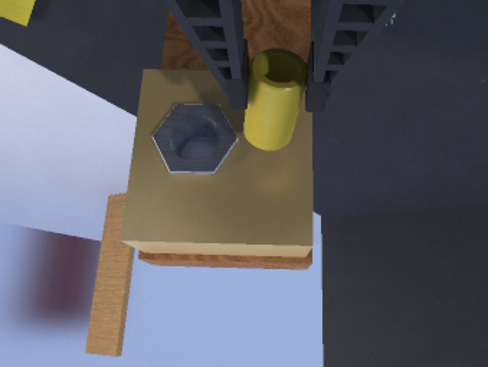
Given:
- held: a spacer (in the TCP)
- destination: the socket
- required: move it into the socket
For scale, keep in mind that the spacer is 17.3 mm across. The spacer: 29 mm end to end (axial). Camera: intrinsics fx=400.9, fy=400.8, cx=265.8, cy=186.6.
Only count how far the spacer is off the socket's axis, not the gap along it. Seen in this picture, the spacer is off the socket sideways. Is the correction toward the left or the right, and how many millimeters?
Toward the left, 26.9 mm
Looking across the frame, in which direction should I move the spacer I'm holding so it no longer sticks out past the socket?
To the left.
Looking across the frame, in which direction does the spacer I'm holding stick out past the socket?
To the right.
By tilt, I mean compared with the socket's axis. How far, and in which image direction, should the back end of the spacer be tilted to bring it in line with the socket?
10° to the left
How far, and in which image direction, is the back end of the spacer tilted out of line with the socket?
10° to the right
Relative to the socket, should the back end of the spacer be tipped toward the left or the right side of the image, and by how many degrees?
Toward the left side, 10 degrees
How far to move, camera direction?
9.3 mm away from the camera.
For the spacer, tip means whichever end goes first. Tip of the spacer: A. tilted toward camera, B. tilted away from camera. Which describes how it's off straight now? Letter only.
A
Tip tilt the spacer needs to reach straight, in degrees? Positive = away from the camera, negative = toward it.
+11°
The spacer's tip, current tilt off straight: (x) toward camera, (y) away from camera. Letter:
x
